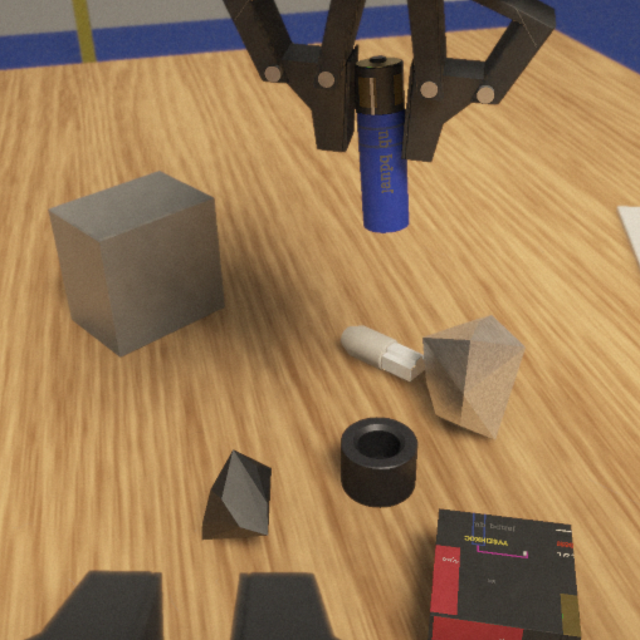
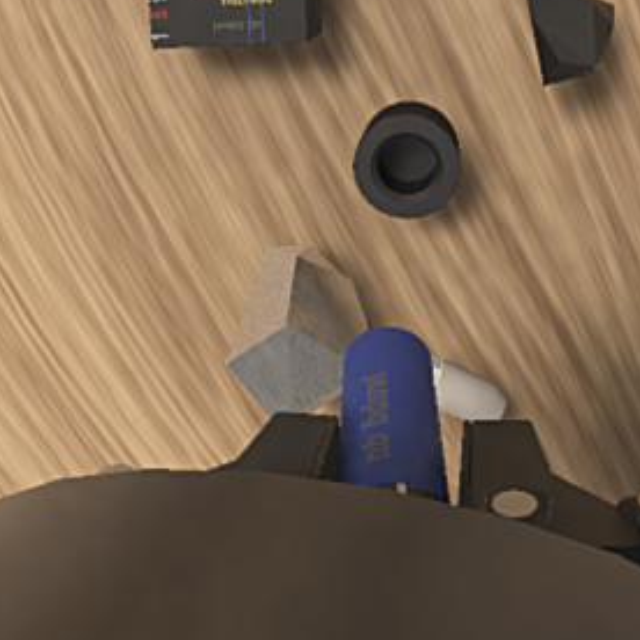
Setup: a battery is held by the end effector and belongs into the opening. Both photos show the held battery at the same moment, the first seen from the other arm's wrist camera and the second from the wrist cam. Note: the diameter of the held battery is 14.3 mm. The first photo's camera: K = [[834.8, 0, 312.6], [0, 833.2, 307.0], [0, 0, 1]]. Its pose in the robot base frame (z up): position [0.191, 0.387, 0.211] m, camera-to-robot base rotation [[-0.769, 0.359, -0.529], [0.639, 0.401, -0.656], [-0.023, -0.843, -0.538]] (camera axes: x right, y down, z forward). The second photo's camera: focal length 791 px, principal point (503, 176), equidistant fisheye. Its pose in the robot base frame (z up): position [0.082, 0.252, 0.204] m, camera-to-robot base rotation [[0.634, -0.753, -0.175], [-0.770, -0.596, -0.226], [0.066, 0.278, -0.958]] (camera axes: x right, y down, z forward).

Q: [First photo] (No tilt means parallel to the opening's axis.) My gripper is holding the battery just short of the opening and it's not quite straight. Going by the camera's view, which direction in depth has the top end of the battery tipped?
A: Away from the camera

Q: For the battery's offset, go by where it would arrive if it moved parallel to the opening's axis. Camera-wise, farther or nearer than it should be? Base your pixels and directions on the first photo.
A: Farther

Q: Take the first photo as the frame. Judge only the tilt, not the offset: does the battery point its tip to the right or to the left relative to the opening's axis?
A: Right
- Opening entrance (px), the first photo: (379, 441)
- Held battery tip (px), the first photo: (386, 225)
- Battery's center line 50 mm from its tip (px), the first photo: (378, 61)
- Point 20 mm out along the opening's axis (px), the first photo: (380, 396)
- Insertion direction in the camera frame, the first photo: [0.02, 0.84, 0.54]
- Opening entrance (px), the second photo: (406, 168)
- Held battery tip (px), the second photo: (387, 362)
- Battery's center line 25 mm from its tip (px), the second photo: (392, 464)
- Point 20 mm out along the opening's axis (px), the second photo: (401, 191)
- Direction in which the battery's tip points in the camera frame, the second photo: [-0.14, -0.35, 0.93]
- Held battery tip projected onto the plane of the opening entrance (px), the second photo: (409, 206)
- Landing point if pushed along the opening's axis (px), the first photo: (381, 422)

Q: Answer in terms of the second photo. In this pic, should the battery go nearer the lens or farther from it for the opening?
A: Nearer

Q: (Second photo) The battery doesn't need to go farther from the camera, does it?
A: No, it doesn't.
